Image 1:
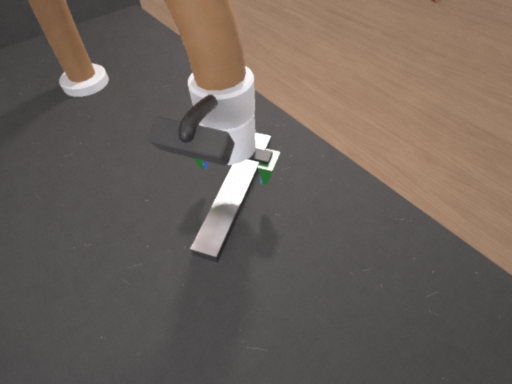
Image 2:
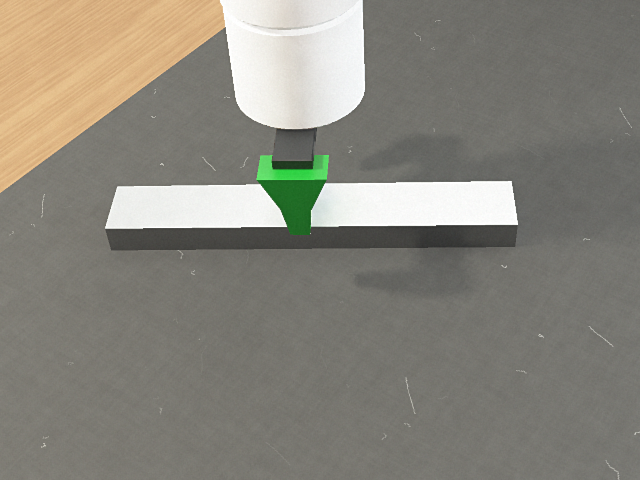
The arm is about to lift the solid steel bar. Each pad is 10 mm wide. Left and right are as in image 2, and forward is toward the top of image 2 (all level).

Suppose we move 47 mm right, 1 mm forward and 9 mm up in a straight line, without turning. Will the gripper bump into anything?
No
